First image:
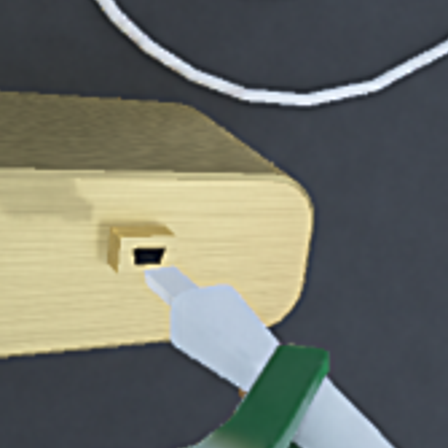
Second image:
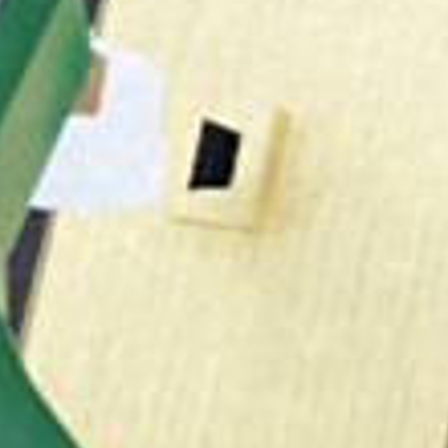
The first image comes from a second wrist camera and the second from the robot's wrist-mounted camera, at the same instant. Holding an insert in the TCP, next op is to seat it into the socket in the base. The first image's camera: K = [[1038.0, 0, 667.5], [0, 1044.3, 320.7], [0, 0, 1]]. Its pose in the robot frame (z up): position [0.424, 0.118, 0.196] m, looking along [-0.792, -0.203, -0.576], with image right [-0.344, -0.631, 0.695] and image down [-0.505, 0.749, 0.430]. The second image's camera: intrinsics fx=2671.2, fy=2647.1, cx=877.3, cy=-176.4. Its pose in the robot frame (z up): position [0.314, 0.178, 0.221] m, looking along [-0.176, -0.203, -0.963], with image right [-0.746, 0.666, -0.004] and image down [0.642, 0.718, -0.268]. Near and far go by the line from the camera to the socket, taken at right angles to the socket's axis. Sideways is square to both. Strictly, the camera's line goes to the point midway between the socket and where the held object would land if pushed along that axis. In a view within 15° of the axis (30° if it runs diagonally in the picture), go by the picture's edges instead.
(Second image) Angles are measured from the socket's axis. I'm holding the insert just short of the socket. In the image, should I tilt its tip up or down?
Up

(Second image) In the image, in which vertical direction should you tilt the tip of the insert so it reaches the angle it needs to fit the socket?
Up

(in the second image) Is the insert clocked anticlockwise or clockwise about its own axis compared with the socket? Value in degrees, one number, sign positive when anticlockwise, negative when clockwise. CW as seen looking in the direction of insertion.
+4
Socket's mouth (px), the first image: [148, 256]
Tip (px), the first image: [158, 275]
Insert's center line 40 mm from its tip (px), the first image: [303, 404]
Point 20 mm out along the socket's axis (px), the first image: [205, 311]
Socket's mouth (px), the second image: [216, 157]
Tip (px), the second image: [143, 172]
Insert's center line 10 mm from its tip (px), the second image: [99, 142]
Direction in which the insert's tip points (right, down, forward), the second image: [0.00, 0.31, 0.95]
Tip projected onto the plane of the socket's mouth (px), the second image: [185, 194]
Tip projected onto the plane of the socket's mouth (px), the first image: [130, 247]

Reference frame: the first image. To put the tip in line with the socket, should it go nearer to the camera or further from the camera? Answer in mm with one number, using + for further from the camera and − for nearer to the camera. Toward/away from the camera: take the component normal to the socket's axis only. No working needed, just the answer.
+3.0
